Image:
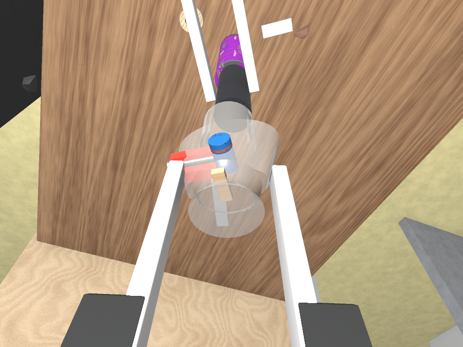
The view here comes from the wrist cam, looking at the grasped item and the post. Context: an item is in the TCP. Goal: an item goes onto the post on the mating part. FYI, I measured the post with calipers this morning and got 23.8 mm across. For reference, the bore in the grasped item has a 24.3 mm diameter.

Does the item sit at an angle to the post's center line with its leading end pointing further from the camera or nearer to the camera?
Nearer
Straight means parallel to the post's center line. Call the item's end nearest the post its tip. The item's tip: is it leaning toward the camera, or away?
toward
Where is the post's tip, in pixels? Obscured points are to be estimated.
(232, 115)
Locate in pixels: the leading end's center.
(229, 124)
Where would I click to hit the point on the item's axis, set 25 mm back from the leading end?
(228, 148)
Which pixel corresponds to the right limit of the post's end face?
(251, 116)
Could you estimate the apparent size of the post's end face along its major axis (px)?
38 px
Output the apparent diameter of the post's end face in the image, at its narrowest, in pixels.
35 px
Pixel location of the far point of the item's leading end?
(228, 145)
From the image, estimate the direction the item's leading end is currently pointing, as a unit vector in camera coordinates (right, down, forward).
[0.01, -0.63, 0.78]
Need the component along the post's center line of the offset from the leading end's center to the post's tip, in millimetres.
11.8 mm
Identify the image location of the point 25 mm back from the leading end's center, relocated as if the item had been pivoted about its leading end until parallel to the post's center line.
(227, 146)
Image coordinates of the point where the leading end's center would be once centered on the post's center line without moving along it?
(232, 124)
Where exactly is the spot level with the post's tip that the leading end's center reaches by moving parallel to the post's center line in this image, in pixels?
(229, 115)
